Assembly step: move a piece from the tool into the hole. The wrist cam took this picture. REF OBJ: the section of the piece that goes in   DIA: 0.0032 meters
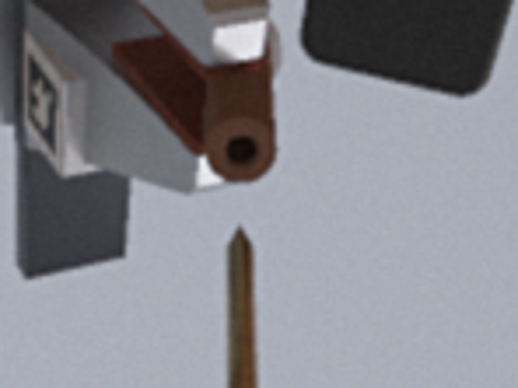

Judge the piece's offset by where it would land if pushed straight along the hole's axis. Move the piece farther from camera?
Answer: Yes
